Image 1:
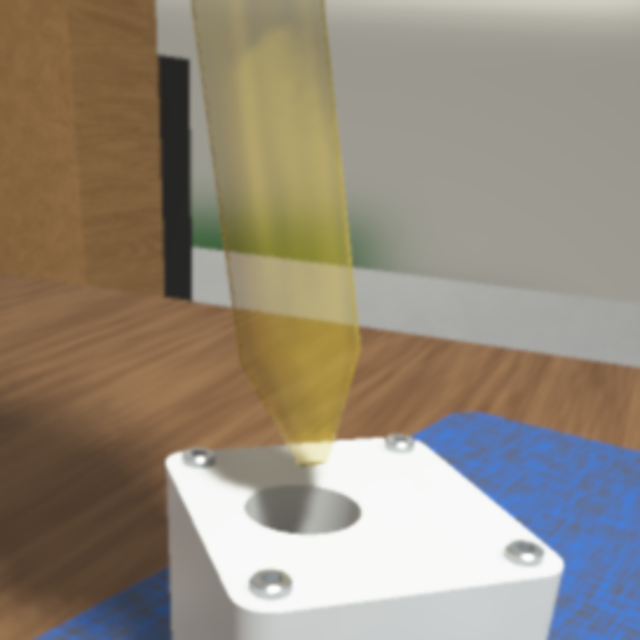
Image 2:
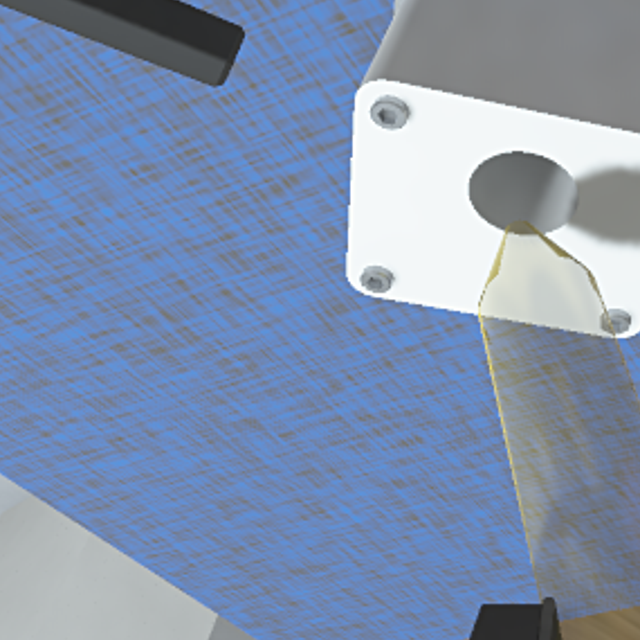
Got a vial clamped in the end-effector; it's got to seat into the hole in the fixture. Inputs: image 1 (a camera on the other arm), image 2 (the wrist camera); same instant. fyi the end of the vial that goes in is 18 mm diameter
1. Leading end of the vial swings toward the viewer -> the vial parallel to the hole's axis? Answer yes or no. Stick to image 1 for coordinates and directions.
no
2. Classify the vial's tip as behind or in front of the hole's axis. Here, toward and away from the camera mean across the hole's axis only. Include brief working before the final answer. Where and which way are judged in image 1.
Image 1: leading end at (313, 463), hole at (303, 508)
Image 2: leading end at (518, 230), hole at (523, 195)
Let g be the gap along the axis, d the offset away from image 1's camera, and s the offset to the right in image 1
s ≈ 1.2 mm
In image 1 it looks 6.9 mm out along the axis: 0.91 g + 0.42 d = 6.9
In image 2 it looks 0.4 mm across the axis (right is positive): 0.94 d - 0.34 s = 0.4
Solving: g = 7.2 mm, d = 0.9 mm
Final answer: behind
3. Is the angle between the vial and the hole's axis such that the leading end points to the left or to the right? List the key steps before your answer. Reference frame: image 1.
Leading end at (313, 463)
50 mm back along its center line: (270, 107)
If it were straight, that would be at (335, 88)
The difference has a component of 67.0 px to the left
At about 7.59 px/mm, that's 67.0 / 7.59 = 8.8 mm
Its rear end leans asin(8.8 / 50) = 10° that way, so its leading end points to the right
Final answer: right
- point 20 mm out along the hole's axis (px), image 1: (310, 383)
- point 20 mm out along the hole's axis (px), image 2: (505, 281)
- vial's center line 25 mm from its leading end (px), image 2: (551, 345)
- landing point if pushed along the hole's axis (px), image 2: (524, 201)
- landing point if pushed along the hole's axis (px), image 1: (310, 506)
